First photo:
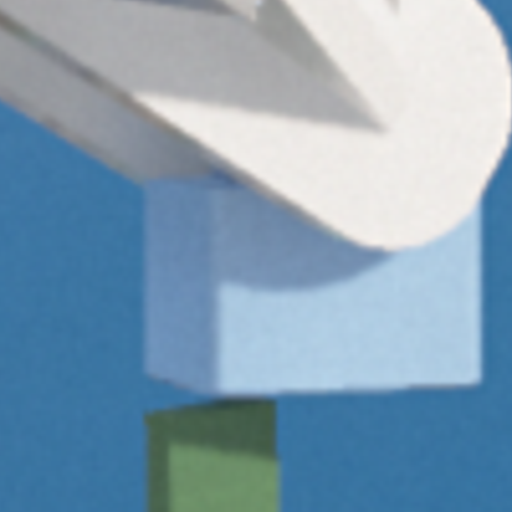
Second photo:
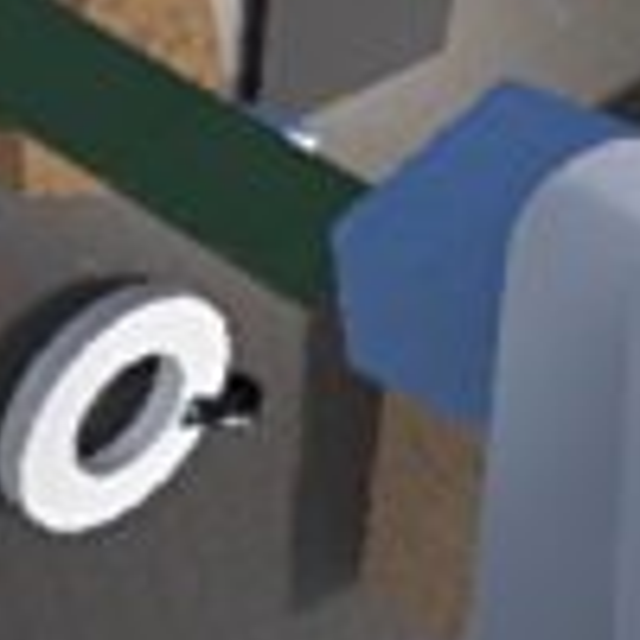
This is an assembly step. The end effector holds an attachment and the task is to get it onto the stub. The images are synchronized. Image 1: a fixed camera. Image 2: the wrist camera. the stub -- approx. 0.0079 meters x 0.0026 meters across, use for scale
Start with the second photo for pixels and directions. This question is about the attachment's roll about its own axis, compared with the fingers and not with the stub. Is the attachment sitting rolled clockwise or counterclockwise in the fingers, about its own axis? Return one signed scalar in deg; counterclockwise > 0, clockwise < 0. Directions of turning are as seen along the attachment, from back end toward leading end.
-14.8
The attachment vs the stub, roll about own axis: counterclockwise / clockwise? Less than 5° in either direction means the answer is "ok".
Clockwise
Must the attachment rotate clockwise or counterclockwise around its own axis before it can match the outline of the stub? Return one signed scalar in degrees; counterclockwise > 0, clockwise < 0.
14.7
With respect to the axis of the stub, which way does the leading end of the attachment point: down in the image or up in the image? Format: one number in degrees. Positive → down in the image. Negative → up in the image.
5.5
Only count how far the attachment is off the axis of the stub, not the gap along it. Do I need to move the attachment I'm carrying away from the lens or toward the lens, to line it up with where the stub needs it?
I need to move it toward the lens.
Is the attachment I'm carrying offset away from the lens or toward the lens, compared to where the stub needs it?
It's offset away from the lens.
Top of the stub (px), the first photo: (210, 406)
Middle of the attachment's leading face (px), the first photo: (311, 382)
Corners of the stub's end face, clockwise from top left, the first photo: (143, 412), (251, 393), (277, 400), (168, 419)
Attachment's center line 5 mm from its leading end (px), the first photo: (311, 298)
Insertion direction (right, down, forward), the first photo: [0.04, 0.98, 0.19]
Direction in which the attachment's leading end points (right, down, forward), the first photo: [0.01, 1.00, 0.10]
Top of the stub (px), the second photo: (345, 251)
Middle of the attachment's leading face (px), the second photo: (427, 218)
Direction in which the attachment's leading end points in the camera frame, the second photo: [-0.85, -0.38, 0.38]
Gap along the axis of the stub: 1 mm
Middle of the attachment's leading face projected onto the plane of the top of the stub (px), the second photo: (414, 210)
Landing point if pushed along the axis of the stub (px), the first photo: (311, 399)
